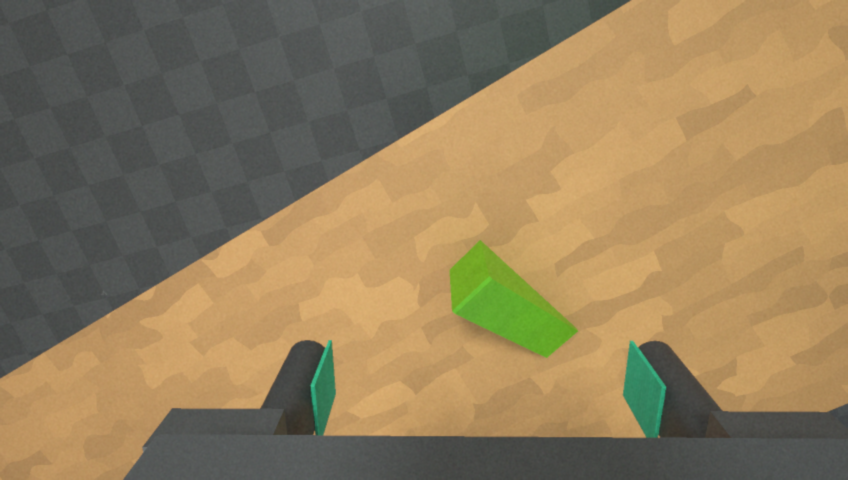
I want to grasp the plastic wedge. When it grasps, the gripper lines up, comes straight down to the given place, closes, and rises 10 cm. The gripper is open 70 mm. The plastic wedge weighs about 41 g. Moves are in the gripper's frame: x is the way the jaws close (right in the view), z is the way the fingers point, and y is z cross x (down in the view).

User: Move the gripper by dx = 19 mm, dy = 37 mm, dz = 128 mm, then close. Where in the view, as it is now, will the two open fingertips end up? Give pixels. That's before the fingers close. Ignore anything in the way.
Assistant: (424, 290) and (566, 290)

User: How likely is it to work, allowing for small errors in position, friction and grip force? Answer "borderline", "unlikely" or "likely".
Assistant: likely

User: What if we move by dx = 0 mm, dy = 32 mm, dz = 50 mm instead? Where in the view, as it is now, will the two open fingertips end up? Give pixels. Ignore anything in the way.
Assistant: (366, 367) and (566, 368)

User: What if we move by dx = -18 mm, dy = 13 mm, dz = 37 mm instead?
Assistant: (301, 337) and (522, 337)
